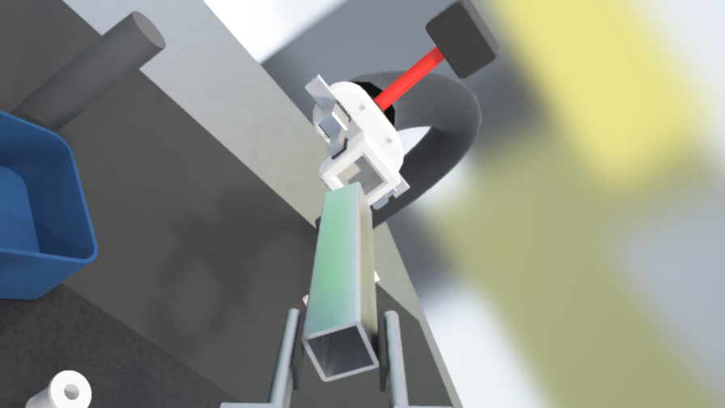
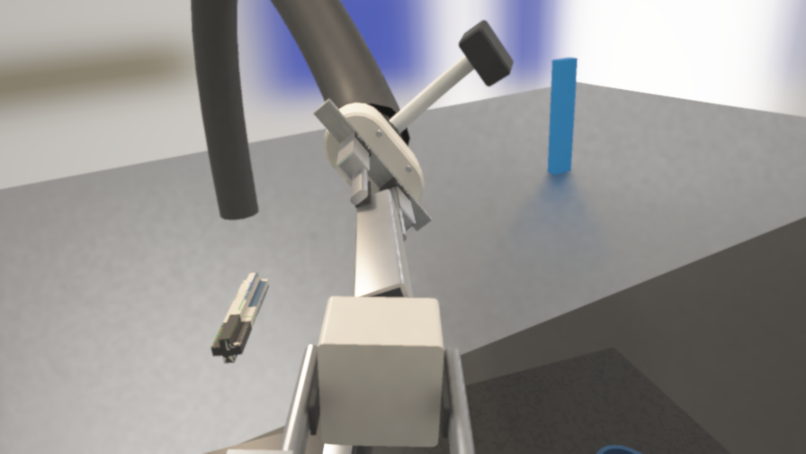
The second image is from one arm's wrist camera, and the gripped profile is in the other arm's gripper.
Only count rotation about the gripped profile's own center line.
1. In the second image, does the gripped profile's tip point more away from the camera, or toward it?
Toward
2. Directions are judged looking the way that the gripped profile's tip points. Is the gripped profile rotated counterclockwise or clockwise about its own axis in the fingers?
Counterclockwise
